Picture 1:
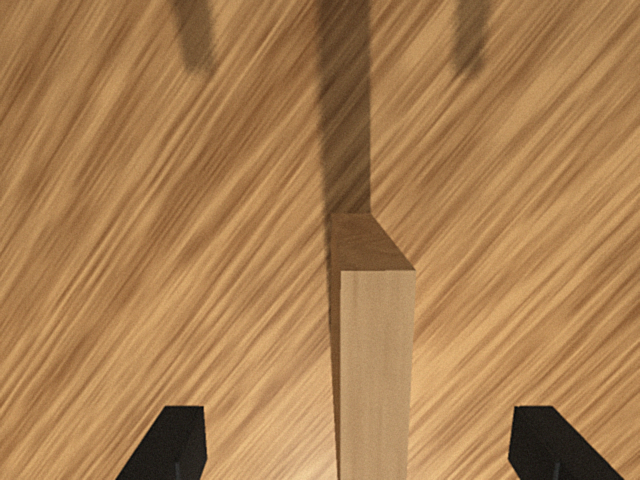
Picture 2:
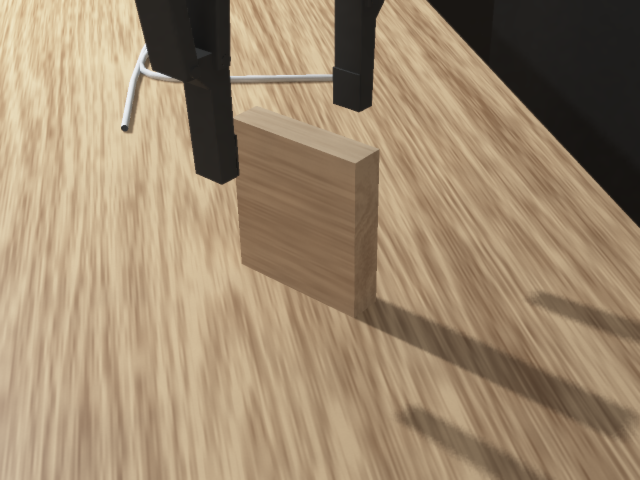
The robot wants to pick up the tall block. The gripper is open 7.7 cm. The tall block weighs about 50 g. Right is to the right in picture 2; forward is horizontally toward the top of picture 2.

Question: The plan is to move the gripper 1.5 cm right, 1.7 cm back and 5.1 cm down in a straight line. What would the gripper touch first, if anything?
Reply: Nothing
